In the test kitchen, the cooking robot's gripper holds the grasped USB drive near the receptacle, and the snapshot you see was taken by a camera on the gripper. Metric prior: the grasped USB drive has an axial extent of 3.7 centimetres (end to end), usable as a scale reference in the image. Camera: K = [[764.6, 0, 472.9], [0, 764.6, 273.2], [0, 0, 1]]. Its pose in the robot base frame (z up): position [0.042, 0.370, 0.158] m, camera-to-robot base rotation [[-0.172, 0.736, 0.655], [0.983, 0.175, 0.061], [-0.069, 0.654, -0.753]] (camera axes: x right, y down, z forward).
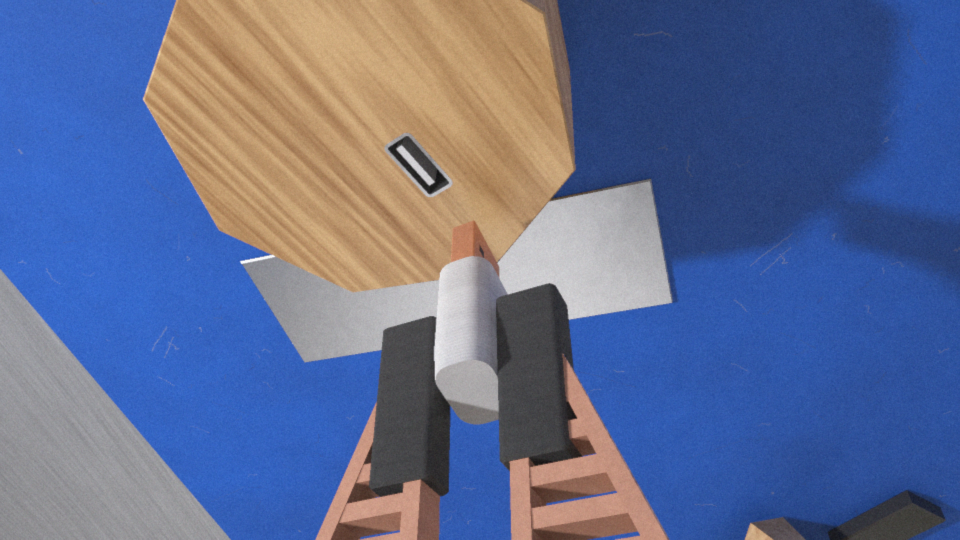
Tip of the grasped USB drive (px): (476,247)
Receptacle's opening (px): (418,165)
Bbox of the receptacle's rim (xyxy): [386, 134, 450, 195]
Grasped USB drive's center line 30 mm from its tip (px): (475,361)
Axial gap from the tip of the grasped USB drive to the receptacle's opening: 6.9 mm
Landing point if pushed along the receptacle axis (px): (478,225)

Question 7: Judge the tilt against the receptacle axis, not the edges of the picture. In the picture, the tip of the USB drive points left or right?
left

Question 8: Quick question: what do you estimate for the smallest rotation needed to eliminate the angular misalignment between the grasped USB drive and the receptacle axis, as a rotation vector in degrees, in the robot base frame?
[3, 3, 0]

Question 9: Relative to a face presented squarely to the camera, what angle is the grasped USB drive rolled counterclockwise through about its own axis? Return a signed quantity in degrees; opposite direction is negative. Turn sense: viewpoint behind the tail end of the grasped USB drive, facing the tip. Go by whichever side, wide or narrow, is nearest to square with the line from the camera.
24

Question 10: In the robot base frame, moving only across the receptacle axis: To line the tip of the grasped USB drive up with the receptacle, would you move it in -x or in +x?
-x

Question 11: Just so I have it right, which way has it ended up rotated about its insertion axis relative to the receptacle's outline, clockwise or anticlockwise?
Clockwise

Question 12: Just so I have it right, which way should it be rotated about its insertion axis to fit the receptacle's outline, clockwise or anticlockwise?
Anticlockwise

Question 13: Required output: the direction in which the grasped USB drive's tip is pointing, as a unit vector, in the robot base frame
[0.06, -0.05, -1.00]

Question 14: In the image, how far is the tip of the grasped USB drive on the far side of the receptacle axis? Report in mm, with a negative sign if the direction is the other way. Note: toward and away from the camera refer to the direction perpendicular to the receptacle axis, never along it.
11.3

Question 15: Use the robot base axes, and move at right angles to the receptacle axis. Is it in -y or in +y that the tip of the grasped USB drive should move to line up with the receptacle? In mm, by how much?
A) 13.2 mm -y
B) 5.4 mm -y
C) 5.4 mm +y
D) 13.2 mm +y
A

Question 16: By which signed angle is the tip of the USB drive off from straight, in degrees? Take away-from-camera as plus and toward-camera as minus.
+3°

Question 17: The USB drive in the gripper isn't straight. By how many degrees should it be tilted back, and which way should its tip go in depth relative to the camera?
3°, tip toward the camera

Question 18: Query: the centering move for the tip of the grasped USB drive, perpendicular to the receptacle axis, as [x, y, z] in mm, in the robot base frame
[-11.0, -13.2, 0.0]
